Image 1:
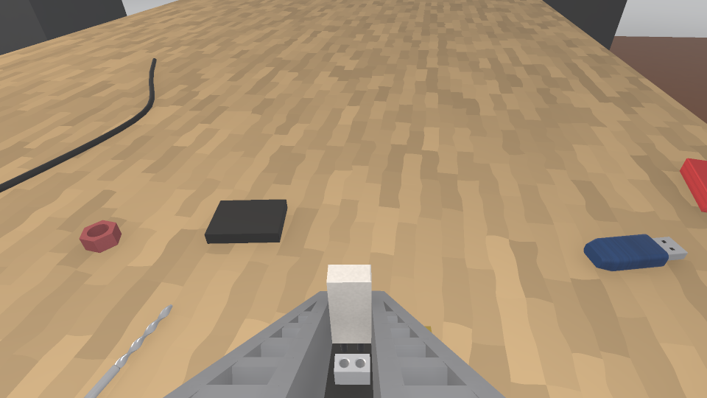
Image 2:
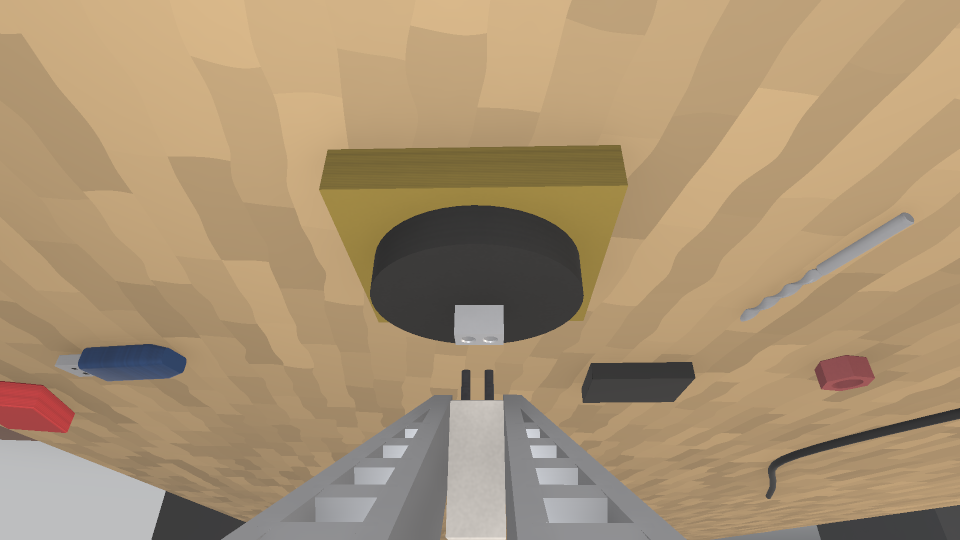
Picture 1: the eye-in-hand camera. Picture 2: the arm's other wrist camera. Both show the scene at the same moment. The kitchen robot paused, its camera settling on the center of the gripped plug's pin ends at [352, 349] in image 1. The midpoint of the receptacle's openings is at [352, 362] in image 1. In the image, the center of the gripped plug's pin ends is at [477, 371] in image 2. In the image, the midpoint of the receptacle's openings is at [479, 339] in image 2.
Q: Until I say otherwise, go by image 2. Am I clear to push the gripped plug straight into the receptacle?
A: Yes. It's lined up and straight, so slide it straight in.
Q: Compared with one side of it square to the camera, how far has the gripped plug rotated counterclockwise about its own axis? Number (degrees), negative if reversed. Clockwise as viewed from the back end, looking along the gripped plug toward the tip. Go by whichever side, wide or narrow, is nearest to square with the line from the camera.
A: 2
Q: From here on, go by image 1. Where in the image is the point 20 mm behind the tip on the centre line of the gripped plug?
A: [350, 306]
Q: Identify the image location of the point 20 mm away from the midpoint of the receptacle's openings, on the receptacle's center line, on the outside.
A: [350, 323]
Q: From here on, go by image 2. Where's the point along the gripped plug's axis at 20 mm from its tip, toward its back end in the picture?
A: [476, 465]
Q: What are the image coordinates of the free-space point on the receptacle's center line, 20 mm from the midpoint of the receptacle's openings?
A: [478, 427]
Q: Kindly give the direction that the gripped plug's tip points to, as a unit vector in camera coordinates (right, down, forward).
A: [0.00, -0.86, 0.51]
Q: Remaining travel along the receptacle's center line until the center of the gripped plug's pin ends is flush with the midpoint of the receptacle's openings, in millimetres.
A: 7.7 mm
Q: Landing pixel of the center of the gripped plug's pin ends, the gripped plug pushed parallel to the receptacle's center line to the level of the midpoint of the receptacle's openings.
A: [477, 339]
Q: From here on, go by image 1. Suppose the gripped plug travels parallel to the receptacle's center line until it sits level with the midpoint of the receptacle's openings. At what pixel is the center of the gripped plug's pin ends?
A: [353, 363]
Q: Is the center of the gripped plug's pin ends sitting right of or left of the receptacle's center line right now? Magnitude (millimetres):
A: 0.3 mm right
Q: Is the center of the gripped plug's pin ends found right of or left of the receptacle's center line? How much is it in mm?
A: 0.3 mm right
